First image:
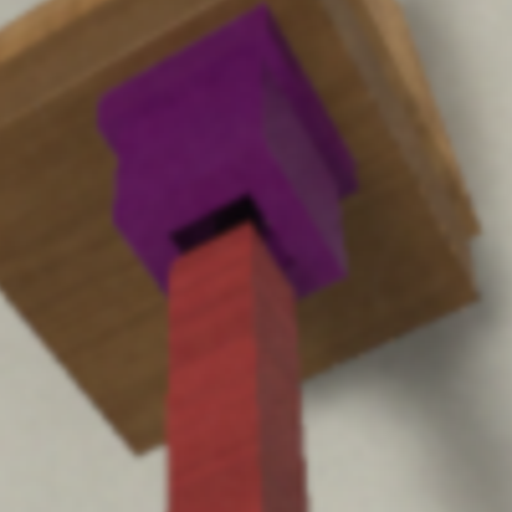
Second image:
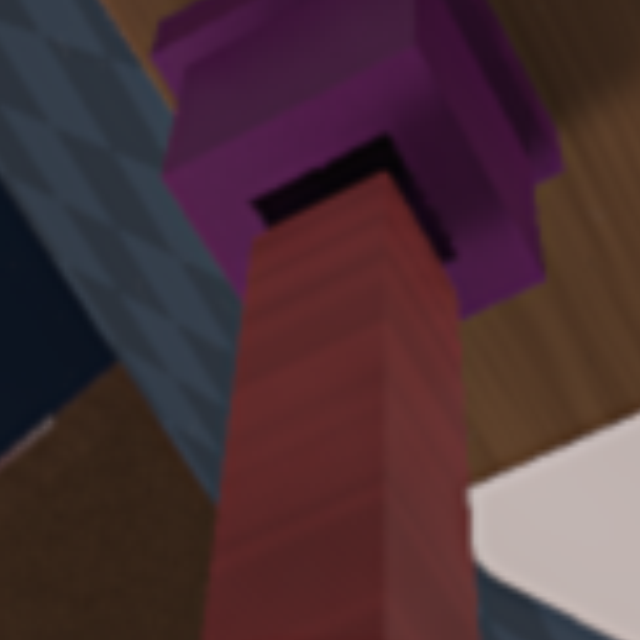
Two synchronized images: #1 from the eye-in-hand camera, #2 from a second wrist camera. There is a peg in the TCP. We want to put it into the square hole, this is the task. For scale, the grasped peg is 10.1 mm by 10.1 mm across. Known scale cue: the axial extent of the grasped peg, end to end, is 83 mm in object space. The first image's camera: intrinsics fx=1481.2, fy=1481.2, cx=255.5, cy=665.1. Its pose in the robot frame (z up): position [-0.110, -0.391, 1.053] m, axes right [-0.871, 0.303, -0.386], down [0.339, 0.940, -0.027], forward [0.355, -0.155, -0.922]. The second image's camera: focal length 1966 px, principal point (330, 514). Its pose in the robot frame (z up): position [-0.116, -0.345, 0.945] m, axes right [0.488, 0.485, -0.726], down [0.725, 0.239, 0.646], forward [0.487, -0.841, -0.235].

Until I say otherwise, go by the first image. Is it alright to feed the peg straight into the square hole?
Yes. It's lined up and straight, so guide it straight in.

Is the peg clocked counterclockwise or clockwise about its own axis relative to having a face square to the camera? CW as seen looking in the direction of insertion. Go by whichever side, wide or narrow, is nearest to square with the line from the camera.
counterclockwise
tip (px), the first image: (232, 277)
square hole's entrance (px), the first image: (231, 249)
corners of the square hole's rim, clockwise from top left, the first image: (168, 235), (249, 192), (294, 264), (215, 303)
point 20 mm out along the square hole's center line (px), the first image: (234, 356)
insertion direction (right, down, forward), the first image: [-0.02, -0.75, 0.66]
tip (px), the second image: (355, 266)
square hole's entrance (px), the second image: (356, 229)
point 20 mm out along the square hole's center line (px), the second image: (351, 377)
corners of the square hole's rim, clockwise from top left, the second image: (251, 201), (387, 132), (459, 257), (326, 320)
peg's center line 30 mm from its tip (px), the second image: (348, 521)
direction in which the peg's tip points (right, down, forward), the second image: [0.02, -0.57, 0.82]
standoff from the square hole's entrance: 5 mm
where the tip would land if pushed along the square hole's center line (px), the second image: (356, 229)
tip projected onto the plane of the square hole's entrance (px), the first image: (232, 250)
